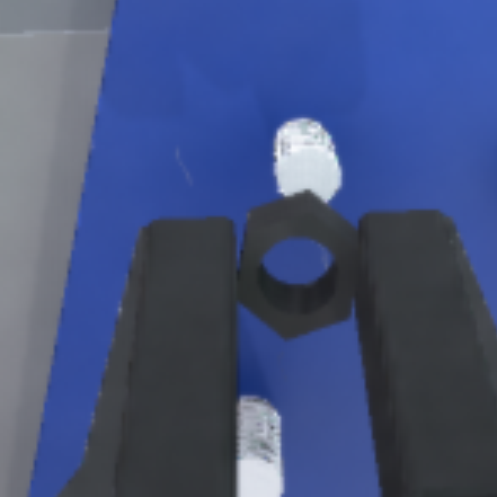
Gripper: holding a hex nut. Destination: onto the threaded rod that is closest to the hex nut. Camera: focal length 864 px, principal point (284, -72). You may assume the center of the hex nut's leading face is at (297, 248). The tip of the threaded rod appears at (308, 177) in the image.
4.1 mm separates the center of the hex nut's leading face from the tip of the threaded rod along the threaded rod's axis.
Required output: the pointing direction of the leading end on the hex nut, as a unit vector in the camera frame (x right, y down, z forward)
[-0.01, -0.08, 1.00]
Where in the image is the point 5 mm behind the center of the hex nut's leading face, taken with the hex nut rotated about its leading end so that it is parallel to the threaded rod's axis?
(299, 267)
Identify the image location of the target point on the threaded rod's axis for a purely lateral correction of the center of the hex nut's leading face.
(311, 189)
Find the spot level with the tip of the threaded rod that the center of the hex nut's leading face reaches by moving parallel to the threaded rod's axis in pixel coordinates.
(295, 234)
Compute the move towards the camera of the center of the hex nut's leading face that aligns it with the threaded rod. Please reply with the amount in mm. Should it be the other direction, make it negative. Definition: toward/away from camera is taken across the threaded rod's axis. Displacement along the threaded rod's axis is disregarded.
6.6
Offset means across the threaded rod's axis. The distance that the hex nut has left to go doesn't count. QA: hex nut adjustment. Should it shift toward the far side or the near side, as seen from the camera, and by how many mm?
Near side, 6.6 mm
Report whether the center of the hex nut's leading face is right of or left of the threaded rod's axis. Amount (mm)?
Left, 2.7 mm
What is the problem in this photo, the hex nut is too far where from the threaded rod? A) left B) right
A
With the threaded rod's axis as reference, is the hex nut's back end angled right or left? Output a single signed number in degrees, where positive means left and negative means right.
2
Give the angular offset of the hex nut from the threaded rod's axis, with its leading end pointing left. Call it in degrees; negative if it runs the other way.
-2
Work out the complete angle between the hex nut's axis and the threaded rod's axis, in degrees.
3°
